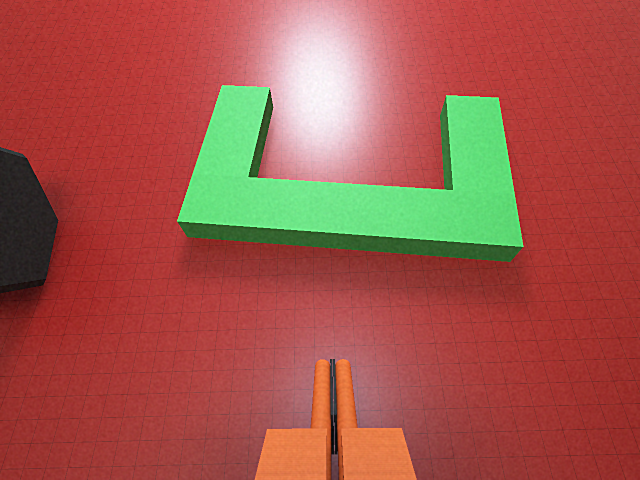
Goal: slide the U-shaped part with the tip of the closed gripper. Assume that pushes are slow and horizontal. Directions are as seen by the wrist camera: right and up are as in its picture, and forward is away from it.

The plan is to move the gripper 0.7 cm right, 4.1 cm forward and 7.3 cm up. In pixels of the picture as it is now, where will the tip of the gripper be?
(344, 202)

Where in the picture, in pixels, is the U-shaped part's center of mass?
(349, 181)

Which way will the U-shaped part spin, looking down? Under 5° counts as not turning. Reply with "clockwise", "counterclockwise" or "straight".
straight

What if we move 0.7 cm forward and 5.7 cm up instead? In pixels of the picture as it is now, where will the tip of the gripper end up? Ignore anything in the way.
(332, 232)

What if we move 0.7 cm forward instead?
(332, 369)
